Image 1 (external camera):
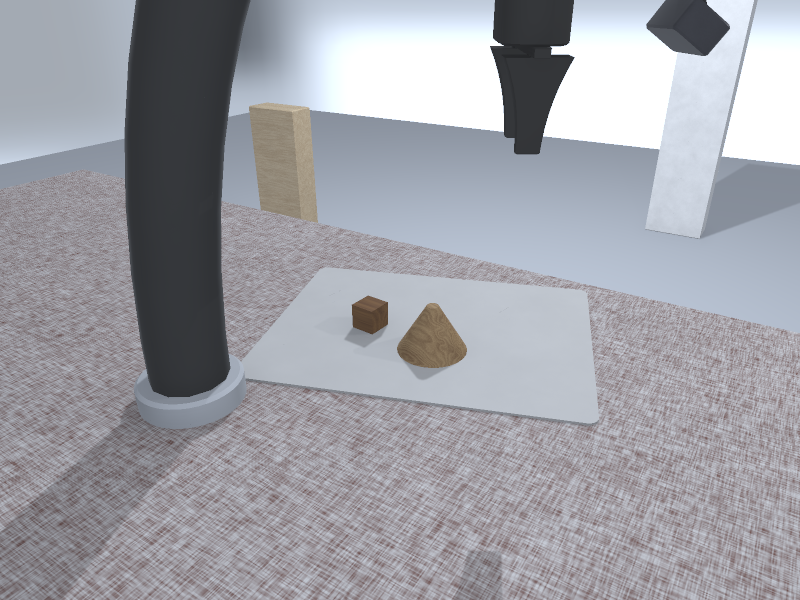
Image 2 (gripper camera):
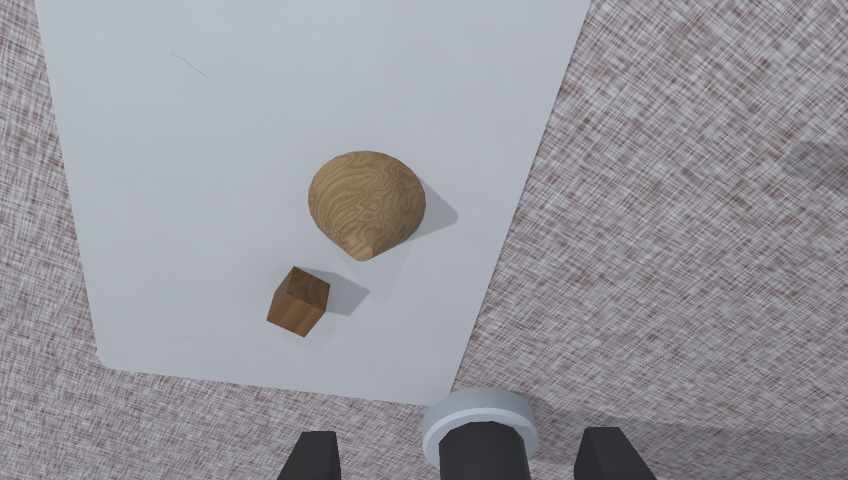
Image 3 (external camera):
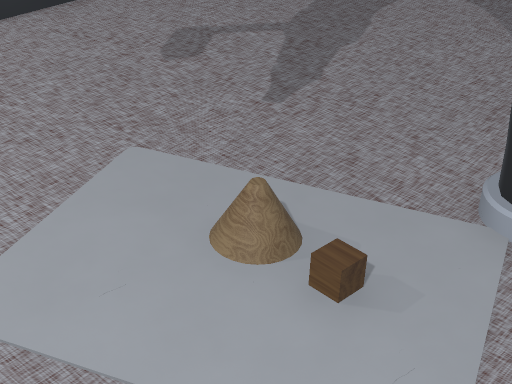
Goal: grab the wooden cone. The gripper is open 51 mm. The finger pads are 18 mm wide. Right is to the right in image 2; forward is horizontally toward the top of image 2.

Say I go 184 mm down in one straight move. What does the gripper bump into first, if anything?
Nothing
